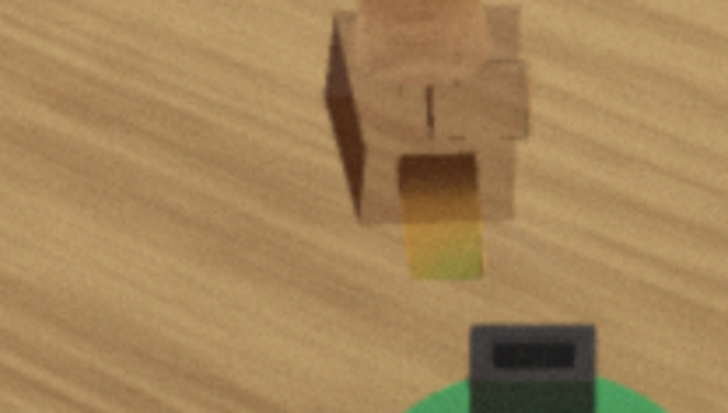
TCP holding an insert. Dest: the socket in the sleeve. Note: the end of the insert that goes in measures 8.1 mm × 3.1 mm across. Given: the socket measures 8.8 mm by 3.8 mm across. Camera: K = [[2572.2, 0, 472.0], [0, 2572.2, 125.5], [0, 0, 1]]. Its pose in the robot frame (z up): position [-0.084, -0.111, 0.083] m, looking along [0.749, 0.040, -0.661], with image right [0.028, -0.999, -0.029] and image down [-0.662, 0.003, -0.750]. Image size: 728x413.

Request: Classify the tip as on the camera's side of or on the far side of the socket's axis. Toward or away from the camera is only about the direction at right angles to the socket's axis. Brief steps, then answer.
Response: Tip at (447, 270), socket at (532, 352)
Gap along the axis ≈ 8.6 mm
Pushed straight in, it lands at (450, 327)
Its miss has a component of 28.1 px away from the camera
Scale that way ≈ 6.78 px/mm
Offset = 28.1 / 6.78 = 4.1 mm
=> far side

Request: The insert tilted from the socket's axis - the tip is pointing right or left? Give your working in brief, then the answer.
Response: Tip at (447, 270)
30 mm back along its center line: (423, 46)
If it were straight, that would be at (436, 50)
The difference has a component of 13.2 px left
At about 10.26 px/mm, that's 13.2 / 10.26 = 1.3 mm
Its top leans asin(1.3 / 30) = 2° that way, so its tip points right
=> right

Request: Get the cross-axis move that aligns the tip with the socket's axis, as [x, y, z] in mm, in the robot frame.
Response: [-3.7, -8.8, 0.0]

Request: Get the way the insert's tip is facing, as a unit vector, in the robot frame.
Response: [-0.02, -0.04, -1.00]

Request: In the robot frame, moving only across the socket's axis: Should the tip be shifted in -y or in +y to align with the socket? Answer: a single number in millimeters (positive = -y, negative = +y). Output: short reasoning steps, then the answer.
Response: Move right ≈ 8.6 mm, along [0.05, -1.00, 0.00]
Move away from the camera ≈ -4.1 mm, along [1.00, 0.05, 0.00]
y: 8.6 × -1.0 + -4.1 × 0.05 = -8.8 mm
=> 8.8
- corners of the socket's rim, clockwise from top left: (491, 339), (573, 339), (573, 365), (490, 365)
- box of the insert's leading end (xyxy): [410, 260, 484, 280]
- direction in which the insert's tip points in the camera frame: [0.07, 0.76, 0.64]
